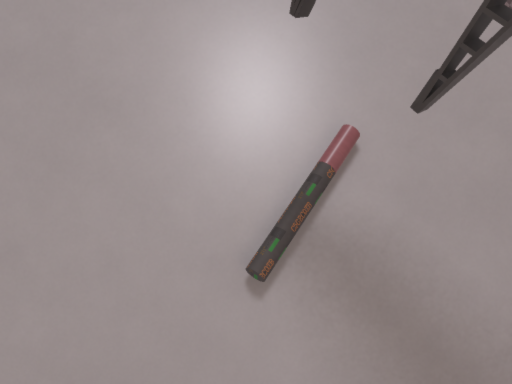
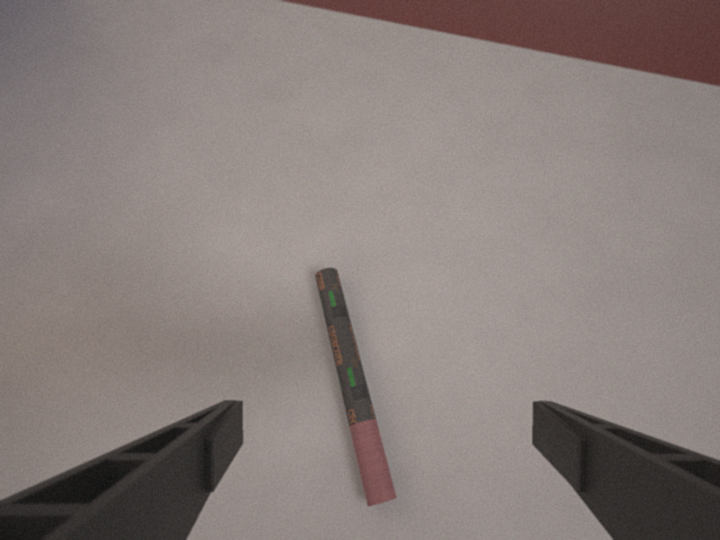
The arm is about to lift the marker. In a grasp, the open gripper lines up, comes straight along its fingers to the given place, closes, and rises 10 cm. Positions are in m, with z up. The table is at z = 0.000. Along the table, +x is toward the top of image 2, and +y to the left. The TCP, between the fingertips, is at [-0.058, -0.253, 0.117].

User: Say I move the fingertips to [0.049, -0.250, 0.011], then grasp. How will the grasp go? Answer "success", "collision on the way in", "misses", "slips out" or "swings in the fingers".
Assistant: success
